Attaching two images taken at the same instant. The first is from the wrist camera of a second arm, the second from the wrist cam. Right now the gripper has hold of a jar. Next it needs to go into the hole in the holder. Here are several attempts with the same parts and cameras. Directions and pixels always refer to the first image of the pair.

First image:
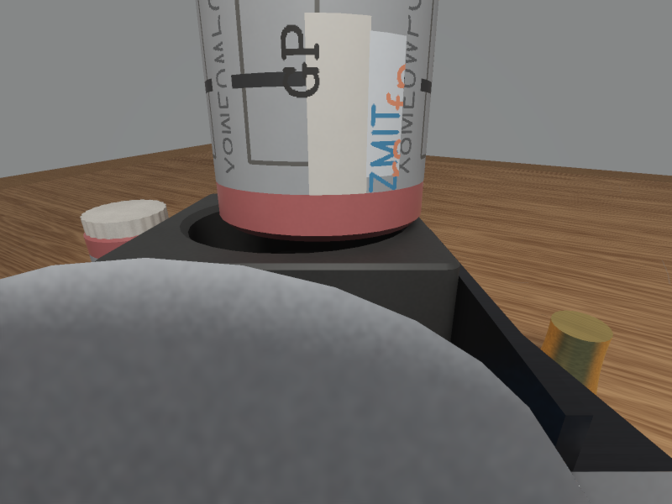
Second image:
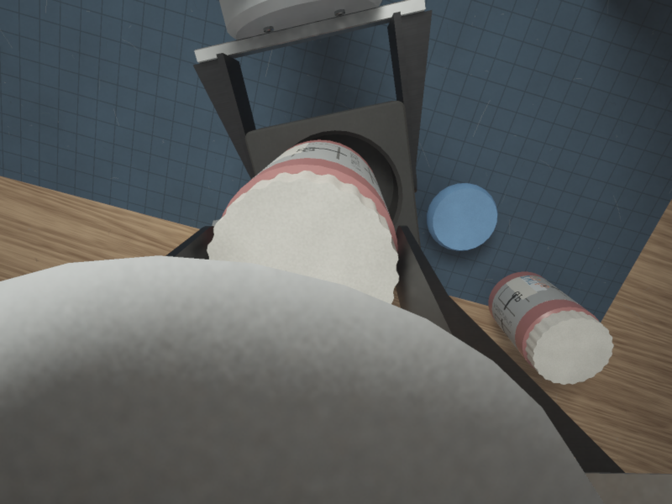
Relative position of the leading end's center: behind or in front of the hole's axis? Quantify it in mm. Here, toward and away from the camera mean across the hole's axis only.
in front, 2.7 mm
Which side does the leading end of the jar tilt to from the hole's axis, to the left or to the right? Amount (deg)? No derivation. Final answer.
0°
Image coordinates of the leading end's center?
(321, 213)

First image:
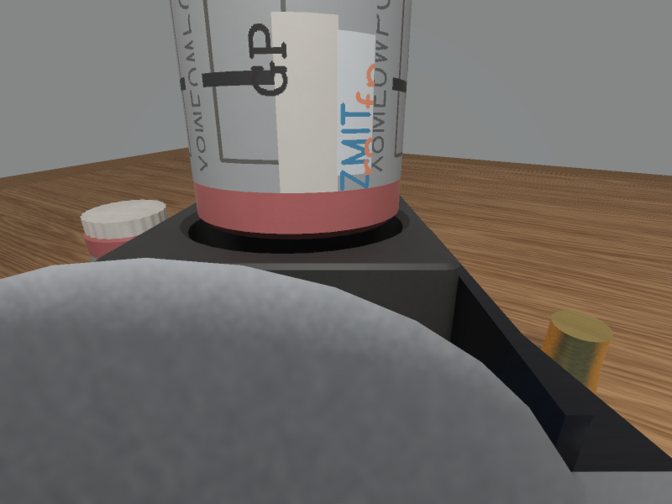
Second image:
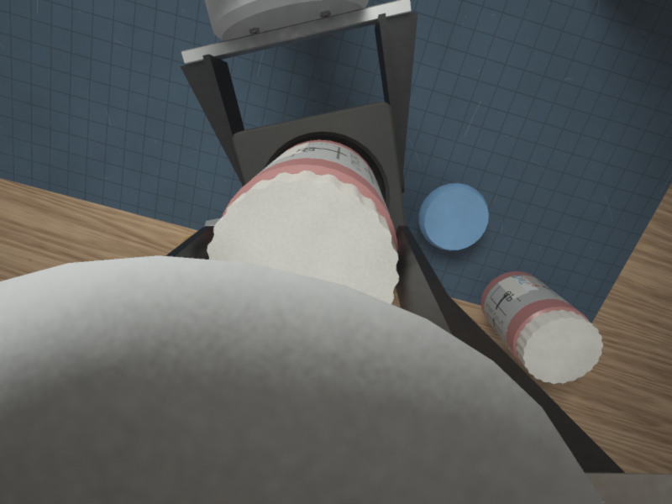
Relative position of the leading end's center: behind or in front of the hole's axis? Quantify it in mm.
in front, 1.5 mm
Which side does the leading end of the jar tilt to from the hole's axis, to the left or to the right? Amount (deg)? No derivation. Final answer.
0°
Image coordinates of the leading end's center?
(300, 211)

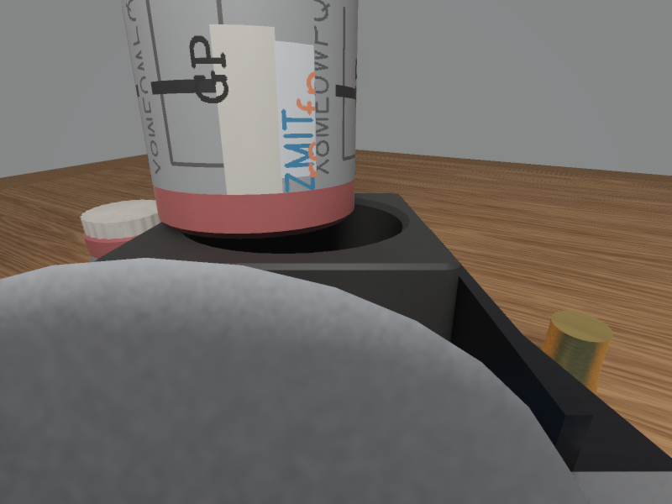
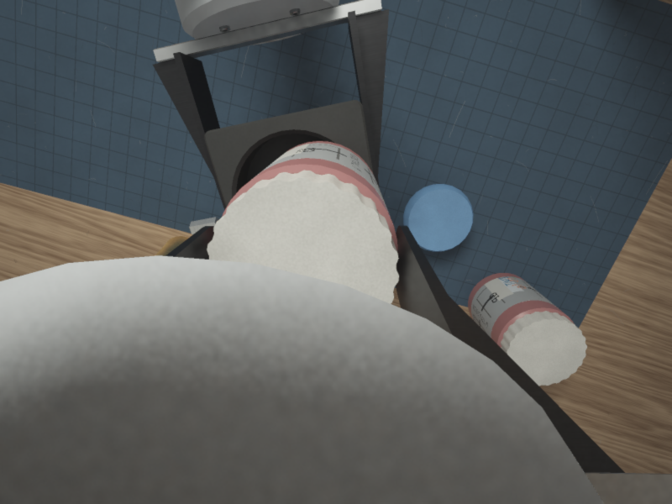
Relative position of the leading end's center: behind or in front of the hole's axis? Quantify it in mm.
behind, 4.7 mm
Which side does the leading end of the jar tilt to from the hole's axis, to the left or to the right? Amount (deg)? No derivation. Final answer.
0°
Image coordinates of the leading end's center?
(261, 212)

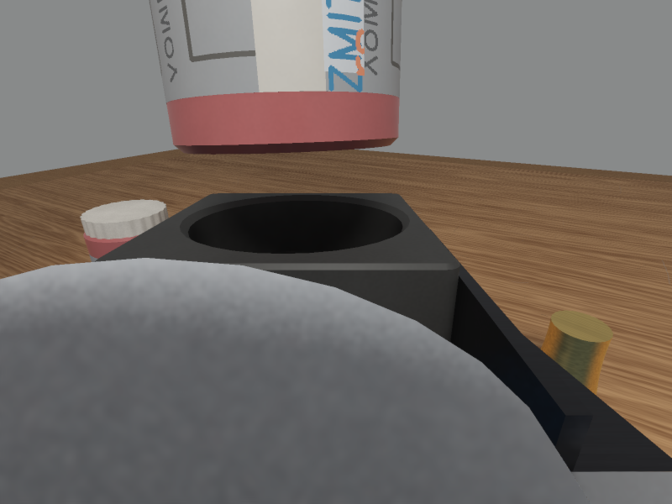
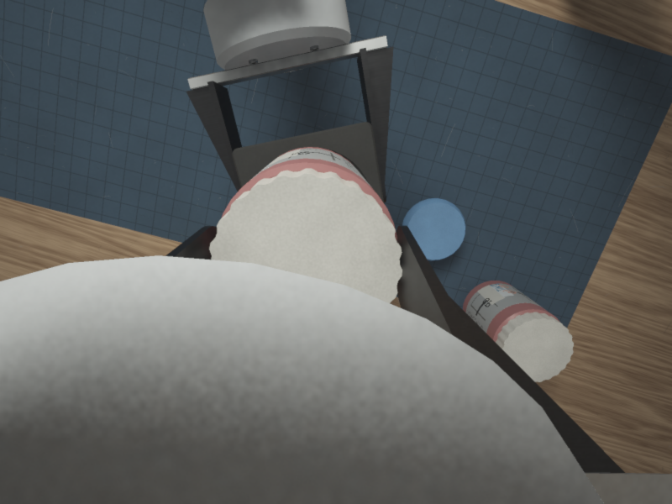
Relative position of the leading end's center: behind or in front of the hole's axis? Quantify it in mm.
in front, 5.9 mm
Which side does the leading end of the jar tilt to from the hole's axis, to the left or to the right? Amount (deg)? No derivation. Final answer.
right, 2°
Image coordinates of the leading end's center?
(290, 147)

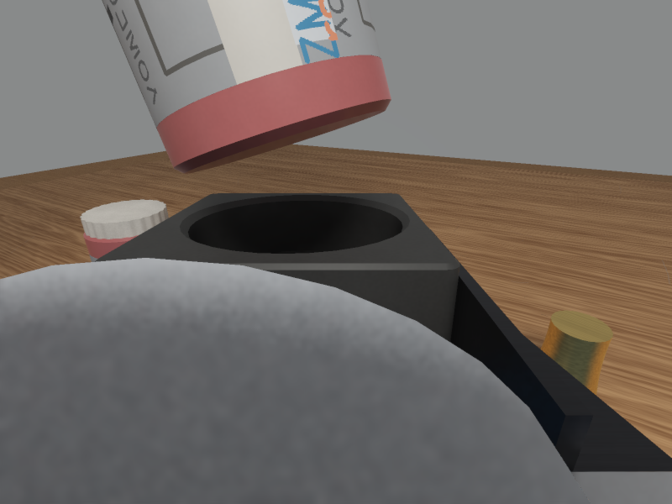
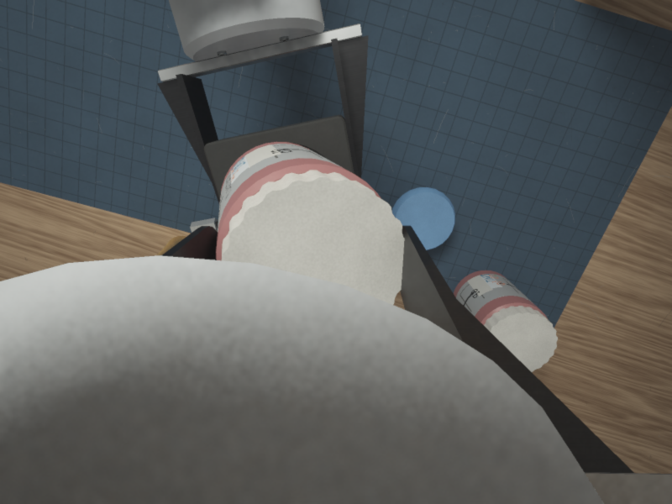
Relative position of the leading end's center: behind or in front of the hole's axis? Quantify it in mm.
in front, 7.3 mm
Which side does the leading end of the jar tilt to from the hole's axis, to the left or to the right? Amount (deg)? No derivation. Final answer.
right, 16°
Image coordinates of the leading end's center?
(286, 142)
